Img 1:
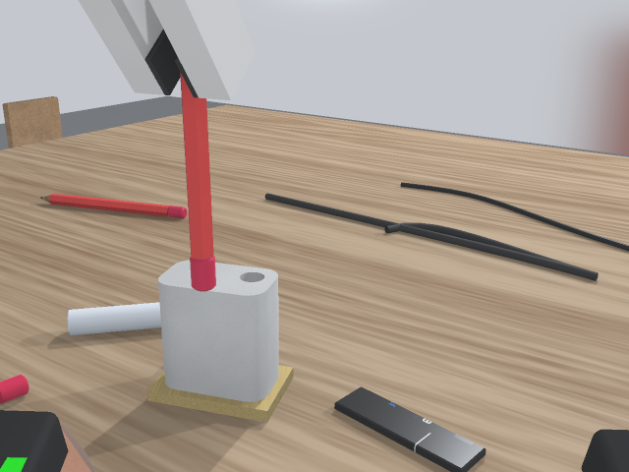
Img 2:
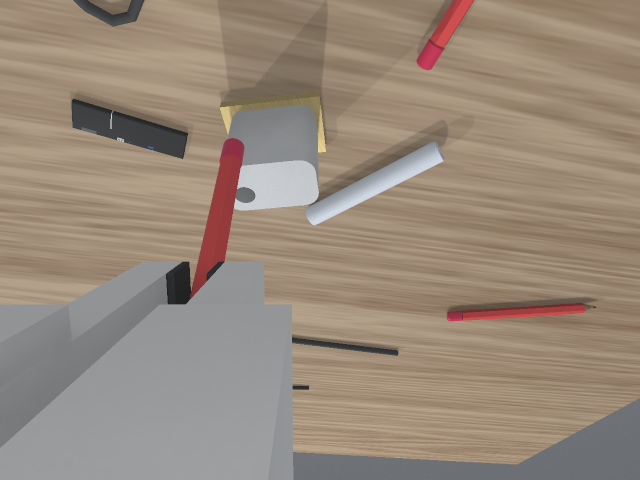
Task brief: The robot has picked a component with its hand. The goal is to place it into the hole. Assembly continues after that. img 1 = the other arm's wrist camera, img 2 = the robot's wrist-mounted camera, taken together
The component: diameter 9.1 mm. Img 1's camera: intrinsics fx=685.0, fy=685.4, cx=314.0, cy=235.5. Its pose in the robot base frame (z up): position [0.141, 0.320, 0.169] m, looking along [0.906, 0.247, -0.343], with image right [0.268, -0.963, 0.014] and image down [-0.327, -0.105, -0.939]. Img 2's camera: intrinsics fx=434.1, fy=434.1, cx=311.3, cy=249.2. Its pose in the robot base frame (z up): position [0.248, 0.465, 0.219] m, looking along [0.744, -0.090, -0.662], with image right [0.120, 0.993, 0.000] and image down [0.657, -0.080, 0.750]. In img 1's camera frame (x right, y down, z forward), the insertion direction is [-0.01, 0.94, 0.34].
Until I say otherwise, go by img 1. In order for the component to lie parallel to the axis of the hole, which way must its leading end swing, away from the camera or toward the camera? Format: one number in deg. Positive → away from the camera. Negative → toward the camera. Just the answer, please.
0
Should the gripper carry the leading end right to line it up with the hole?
Yes
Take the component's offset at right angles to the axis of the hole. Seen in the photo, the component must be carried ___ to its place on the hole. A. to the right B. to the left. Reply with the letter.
A
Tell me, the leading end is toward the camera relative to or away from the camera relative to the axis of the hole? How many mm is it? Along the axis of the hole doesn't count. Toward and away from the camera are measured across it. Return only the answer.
Toward, 31.5 mm
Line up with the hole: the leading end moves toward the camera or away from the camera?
Away
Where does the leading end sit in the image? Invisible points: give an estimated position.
(203, 287)
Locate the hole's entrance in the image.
(252, 277)
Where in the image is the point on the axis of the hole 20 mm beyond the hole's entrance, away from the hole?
(251, 232)
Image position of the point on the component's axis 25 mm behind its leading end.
(200, 223)
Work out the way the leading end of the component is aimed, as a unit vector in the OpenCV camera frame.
[-0.01, 0.94, 0.35]
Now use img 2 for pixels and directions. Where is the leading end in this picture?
(234, 145)
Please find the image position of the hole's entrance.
(244, 195)
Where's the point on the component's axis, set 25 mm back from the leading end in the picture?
(226, 183)
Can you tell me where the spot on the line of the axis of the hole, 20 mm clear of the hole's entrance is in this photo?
(240, 223)
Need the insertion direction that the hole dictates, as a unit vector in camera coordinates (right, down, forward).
[0.00, -0.75, 0.66]
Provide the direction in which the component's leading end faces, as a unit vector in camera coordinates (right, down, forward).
[0.00, -0.74, 0.67]
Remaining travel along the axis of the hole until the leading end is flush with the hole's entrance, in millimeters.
10.2 mm
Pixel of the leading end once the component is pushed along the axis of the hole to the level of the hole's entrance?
(236, 132)
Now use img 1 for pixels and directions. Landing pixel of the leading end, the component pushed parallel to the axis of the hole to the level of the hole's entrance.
(205, 312)
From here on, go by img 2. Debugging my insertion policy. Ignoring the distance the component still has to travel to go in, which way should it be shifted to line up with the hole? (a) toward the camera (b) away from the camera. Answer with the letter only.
b
